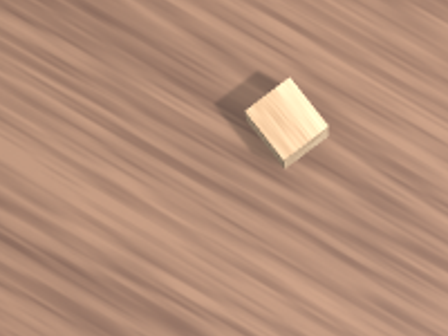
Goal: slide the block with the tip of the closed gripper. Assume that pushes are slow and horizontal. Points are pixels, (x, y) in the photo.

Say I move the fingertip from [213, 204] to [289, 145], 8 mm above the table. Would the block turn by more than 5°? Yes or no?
Yes
